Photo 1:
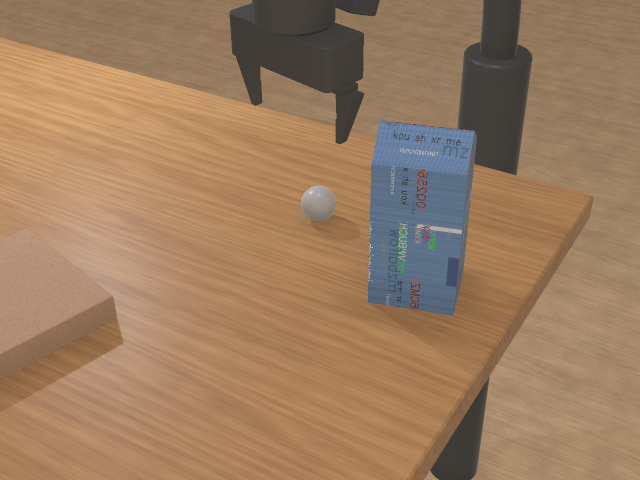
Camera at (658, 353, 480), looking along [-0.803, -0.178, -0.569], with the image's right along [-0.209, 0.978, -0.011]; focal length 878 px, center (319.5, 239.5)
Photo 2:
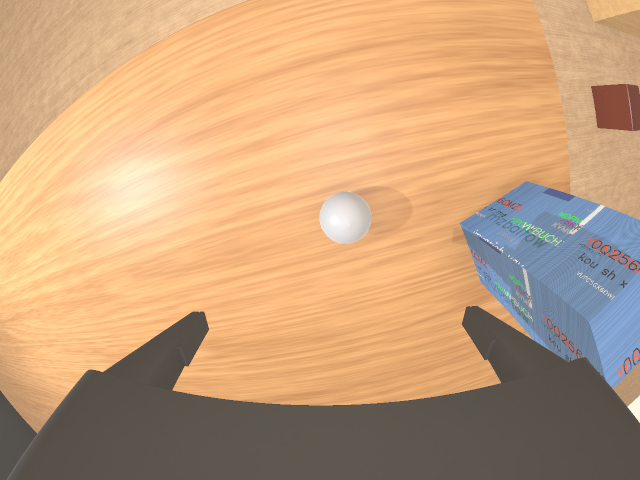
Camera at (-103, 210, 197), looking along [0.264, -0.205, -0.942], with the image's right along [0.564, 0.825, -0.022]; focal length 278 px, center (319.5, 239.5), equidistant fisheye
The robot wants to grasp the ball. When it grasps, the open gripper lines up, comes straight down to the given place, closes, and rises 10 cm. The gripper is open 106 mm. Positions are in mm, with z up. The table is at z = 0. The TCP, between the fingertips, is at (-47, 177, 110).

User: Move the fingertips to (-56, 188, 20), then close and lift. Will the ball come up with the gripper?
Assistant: Yes

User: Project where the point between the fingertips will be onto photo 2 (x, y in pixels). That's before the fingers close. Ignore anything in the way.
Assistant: (338, 223)

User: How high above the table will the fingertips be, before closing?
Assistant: 20 mm

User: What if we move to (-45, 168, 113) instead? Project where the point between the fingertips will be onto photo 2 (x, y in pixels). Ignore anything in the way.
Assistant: (321, 342)

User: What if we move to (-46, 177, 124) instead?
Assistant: (339, 349)

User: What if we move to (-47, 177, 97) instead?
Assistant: (335, 305)

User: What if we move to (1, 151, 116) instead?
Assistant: (344, 417)
